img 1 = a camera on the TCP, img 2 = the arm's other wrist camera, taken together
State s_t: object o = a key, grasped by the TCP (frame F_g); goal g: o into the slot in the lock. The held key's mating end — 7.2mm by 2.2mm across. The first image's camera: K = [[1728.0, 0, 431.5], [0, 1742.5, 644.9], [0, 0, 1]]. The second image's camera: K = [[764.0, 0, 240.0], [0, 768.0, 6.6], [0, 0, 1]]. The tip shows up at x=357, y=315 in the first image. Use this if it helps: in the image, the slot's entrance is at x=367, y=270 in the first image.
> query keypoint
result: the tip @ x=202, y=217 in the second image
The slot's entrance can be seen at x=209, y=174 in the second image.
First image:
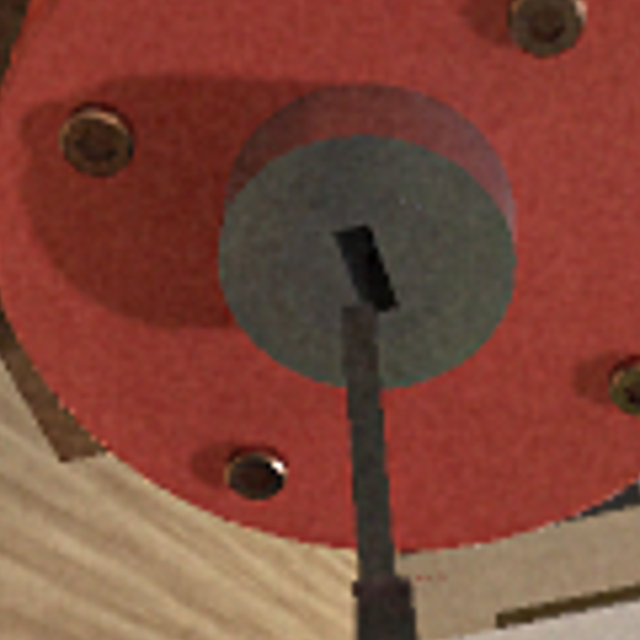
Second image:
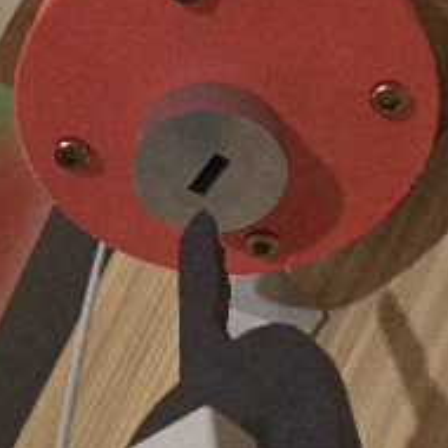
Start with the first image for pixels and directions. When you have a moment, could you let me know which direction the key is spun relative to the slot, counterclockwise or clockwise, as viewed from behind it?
Clockwise

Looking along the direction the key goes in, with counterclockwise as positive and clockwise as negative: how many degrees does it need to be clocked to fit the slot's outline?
17°

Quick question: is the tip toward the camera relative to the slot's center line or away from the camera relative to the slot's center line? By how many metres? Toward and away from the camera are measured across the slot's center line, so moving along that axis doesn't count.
Toward, 0.0013 m

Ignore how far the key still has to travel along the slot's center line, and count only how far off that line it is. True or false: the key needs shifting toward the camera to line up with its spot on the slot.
False

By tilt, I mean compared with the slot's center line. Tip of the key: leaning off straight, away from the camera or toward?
Toward

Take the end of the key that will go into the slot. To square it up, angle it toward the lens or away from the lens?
Away from the lens

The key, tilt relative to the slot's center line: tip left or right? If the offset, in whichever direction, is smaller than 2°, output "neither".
Left

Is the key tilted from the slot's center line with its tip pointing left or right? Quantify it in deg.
Left, 6°
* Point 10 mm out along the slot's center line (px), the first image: x=362, y=352
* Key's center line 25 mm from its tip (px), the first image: x=378, y=602
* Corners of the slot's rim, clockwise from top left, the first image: x=332, y=232, x=368, y=222, x=400, y=307, x=365, y=316
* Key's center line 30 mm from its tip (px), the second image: x=214, y=388
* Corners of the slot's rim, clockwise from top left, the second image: x=215, y=152, x=232, y=160, x=203, y=196, x=187, y=188
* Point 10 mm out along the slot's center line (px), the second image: x=207, y=224
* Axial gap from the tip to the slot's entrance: 0.0075 m
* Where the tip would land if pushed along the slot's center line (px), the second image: x=204, y=181
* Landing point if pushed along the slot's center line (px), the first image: x=360, y=255
